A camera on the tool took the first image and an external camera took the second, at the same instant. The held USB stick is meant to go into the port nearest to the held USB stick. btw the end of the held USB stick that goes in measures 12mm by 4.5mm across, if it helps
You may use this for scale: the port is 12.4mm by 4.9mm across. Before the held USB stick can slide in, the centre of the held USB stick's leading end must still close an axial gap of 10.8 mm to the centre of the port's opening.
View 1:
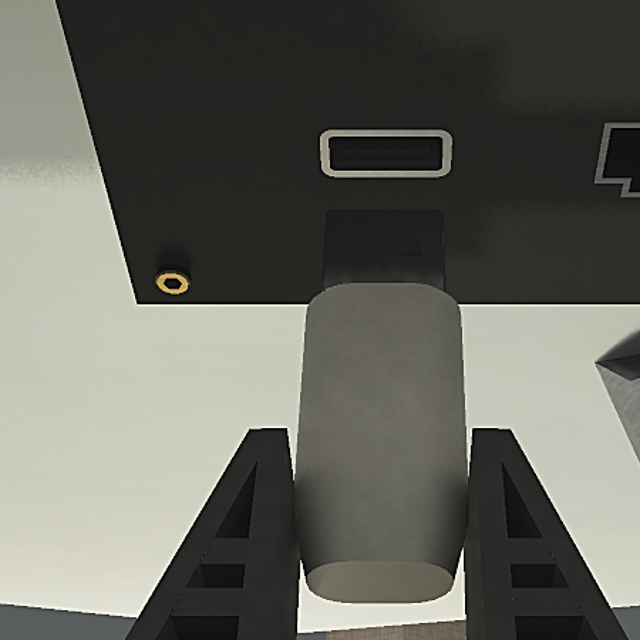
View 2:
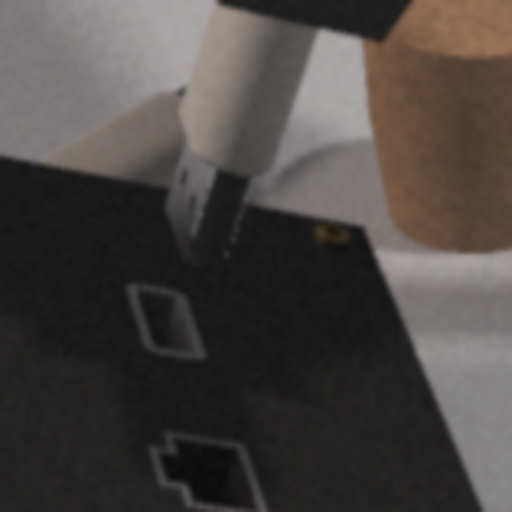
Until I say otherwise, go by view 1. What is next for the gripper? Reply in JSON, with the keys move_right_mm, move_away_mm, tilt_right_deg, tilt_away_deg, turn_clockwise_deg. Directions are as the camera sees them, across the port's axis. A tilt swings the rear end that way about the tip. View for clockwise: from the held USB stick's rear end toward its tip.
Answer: {"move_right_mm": 0.0, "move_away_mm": 0.1, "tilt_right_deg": 0, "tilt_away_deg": 0, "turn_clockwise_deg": 0}
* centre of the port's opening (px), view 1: [386, 153]
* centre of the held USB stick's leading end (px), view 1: [384, 223]
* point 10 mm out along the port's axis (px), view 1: [385, 218]
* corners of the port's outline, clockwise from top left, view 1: [328, 136], [443, 136], [442, 170], [330, 170]
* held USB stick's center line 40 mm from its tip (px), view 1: [380, 577]
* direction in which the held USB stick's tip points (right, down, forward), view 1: [0.00, -0.77, 0.64]
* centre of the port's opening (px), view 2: [165, 321]
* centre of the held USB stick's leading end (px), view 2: [193, 238]
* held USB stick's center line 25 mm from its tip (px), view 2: [259, 35]
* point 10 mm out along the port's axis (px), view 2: [190, 244]
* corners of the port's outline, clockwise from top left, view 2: [134, 288], [177, 295], [197, 355], [153, 348]
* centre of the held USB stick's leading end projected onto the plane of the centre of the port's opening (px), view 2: [166, 321]
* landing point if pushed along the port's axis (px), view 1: [385, 152]
